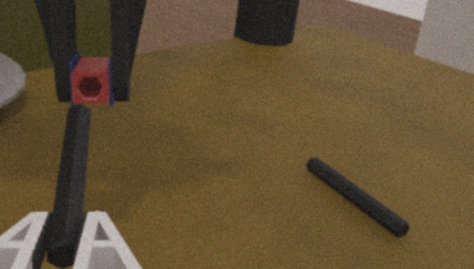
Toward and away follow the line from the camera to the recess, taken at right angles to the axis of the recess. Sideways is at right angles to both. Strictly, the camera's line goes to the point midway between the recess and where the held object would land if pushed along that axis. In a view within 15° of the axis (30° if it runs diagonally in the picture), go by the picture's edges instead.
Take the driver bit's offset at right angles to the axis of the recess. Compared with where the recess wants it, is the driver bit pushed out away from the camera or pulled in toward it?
Pushed out
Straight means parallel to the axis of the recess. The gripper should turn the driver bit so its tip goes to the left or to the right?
So the tip goes to the right.
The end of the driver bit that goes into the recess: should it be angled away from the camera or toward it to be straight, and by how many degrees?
Away from the camera, 10°
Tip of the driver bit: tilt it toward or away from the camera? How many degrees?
Away, 10°
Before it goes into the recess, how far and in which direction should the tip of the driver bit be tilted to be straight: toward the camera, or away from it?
10° away from the camera
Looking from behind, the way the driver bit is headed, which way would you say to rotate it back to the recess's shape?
Clockwise.
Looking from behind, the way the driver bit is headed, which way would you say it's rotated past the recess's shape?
Counterclockwise.
